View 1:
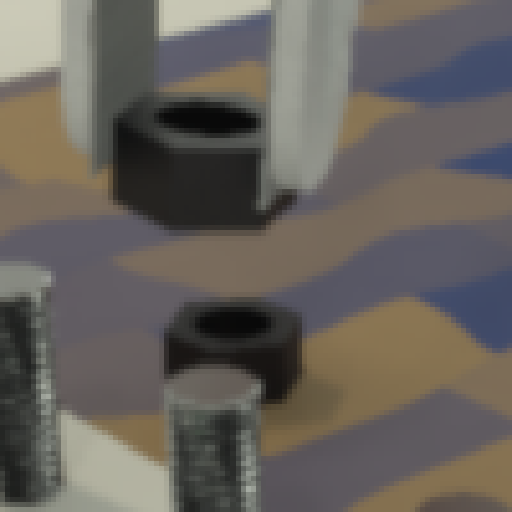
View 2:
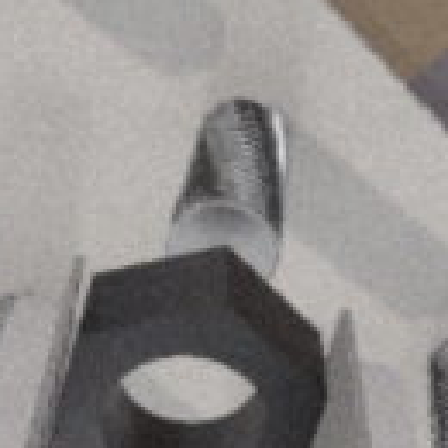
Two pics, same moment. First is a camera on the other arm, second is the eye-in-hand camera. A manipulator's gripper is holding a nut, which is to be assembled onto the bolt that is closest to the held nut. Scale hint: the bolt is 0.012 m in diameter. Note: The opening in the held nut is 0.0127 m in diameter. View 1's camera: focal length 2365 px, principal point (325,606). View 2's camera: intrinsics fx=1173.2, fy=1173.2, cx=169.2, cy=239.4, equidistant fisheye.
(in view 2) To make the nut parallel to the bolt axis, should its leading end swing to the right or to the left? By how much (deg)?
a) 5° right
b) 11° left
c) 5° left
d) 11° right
a
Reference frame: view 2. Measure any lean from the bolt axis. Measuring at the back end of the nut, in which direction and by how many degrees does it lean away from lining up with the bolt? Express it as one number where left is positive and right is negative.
-5°
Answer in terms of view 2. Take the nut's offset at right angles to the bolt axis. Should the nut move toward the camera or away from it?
away
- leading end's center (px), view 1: (203,202)
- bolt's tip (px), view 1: (212,384)
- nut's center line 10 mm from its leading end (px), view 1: (208,120)
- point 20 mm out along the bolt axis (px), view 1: (206,230)
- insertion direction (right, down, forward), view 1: [0.01, 0.86, 0.51]
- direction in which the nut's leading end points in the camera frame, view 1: [-0.08, 0.86, 0.50]
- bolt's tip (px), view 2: (221,254)
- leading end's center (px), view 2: (189,358)
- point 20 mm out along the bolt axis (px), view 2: (198,360)
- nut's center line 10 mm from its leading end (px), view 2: (185,427)
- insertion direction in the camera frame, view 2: [0.13, -0.44, 0.89]
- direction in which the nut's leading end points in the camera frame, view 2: [0.05, -0.43, 0.90]
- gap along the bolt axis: 22.8 mm
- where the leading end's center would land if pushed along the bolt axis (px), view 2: (216,237)
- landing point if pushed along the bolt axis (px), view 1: (210,378)
